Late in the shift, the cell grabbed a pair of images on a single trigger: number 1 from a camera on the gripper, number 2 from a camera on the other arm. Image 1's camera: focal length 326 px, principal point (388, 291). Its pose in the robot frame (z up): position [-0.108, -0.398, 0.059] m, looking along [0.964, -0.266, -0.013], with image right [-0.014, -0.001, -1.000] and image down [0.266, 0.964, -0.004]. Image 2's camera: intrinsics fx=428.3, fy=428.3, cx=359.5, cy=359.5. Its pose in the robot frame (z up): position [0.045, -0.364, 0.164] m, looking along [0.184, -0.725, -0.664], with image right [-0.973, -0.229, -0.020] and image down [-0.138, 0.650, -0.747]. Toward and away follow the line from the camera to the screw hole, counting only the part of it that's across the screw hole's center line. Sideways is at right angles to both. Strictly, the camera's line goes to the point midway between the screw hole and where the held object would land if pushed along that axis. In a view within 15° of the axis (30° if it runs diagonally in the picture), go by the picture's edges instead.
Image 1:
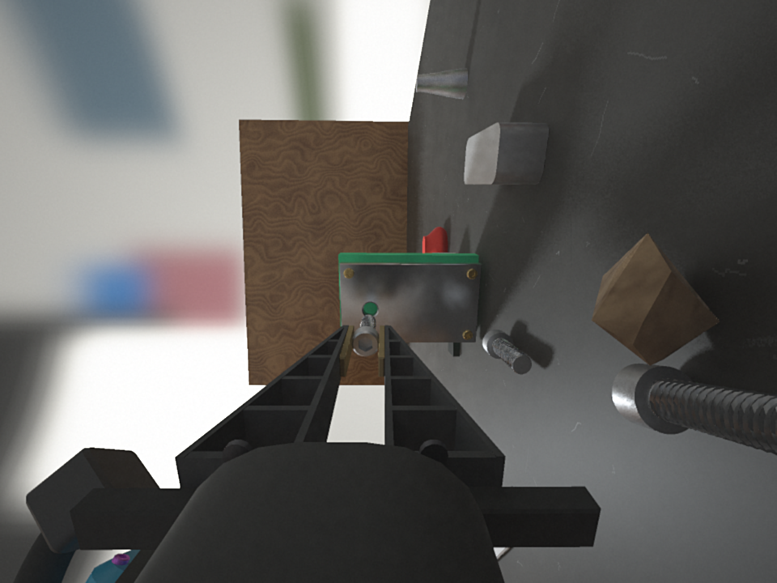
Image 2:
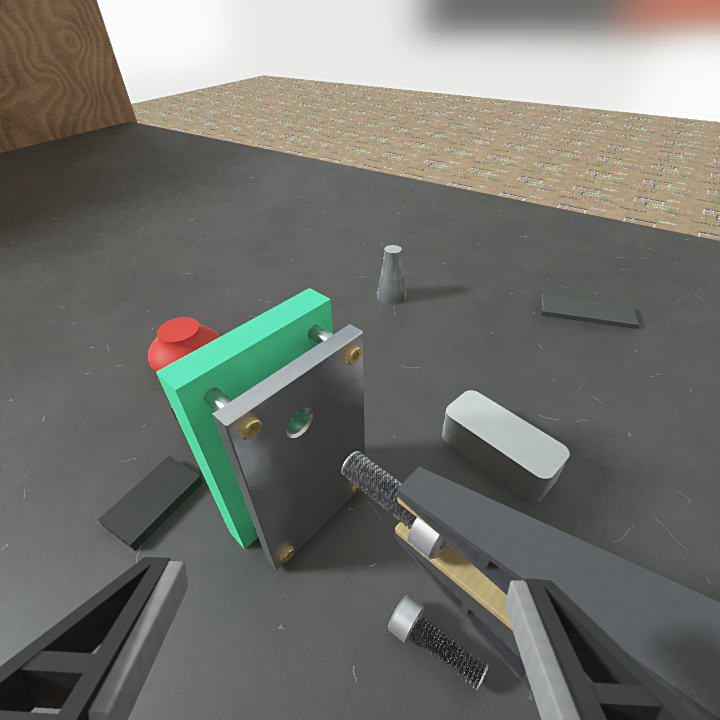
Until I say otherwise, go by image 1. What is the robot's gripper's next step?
It's lined up and straight, so push it straight in.
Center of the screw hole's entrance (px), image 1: (370, 309)
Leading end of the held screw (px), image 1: (368, 321)
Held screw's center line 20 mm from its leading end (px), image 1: (366, 335)
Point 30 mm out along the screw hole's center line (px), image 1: (367, 327)
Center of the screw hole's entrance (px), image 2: (300, 423)
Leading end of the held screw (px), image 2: (350, 462)
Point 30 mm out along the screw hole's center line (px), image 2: (377, 483)
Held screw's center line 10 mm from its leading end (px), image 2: (379, 484)
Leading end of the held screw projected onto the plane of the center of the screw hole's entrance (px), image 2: (300, 423)
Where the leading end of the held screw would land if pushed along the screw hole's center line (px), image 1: (370, 309)
